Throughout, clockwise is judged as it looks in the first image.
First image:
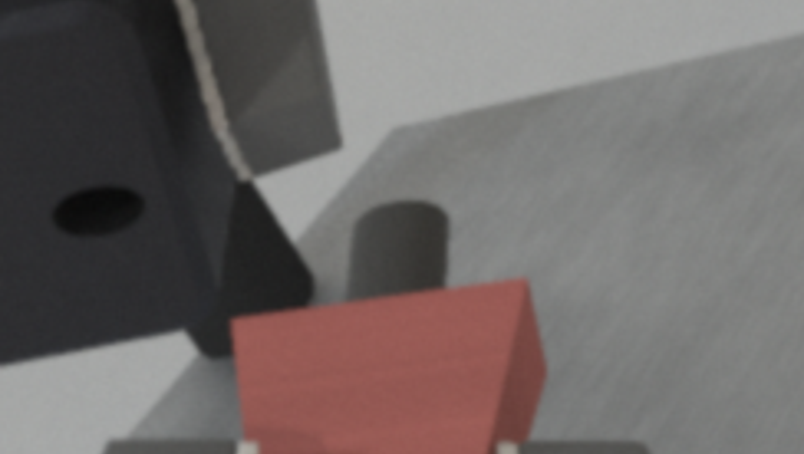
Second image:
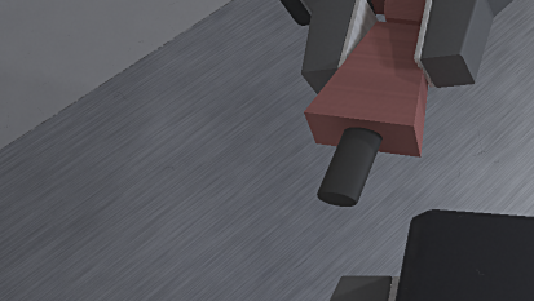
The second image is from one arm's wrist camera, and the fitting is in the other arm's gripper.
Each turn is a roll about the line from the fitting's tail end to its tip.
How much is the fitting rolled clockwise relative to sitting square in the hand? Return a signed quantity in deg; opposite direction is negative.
-13
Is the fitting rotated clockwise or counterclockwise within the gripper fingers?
counterclockwise
